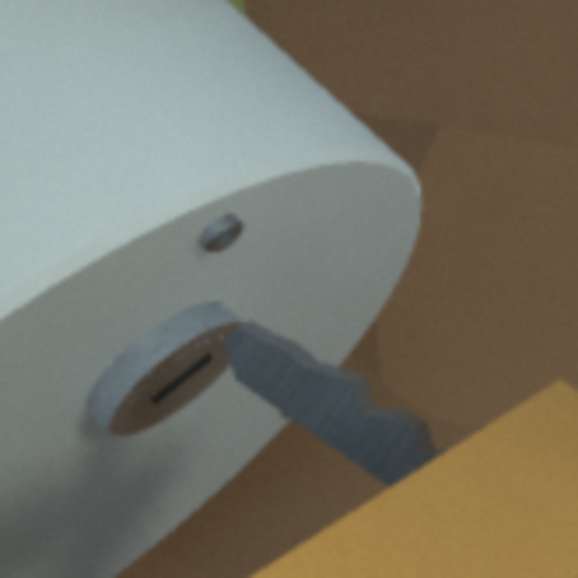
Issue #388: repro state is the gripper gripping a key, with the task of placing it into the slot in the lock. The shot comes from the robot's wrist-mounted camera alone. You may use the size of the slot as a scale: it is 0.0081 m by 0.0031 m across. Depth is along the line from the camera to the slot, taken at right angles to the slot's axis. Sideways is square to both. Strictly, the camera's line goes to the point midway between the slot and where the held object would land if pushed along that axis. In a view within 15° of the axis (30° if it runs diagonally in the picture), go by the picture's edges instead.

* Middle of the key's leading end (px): (238, 331)
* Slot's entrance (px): (182, 378)
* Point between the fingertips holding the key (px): (526, 502)
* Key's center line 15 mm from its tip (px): (354, 413)
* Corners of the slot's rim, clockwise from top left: (149, 398), (208, 352), (213, 359), (155, 405)
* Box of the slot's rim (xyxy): [149, 352, 213, 405]
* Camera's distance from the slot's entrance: 15.7 cm
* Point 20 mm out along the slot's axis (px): (302, 487)
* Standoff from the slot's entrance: 7.5 mm
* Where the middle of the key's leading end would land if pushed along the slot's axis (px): (186, 284)
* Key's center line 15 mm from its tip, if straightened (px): (341, 425)
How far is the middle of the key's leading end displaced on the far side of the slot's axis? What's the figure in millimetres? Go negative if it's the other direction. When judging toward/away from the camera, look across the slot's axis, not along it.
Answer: -22.5
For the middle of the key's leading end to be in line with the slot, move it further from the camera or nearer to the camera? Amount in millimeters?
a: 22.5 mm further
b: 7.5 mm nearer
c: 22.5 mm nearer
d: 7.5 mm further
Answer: a
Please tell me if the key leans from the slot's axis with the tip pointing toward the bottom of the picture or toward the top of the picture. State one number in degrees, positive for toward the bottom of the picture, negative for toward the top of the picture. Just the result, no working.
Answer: 7
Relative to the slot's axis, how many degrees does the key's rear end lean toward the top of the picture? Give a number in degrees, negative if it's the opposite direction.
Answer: 7
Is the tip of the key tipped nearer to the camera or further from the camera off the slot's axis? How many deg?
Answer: Nearer, 2°
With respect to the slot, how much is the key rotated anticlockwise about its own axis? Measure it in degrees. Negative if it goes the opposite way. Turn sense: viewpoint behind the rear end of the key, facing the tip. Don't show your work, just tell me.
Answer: 38
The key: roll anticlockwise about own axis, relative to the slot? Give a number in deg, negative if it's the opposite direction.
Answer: 38
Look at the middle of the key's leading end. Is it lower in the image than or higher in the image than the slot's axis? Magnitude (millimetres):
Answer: Higher, 7.5 mm
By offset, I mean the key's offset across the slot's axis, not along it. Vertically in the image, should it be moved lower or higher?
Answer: Lower
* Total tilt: 7°
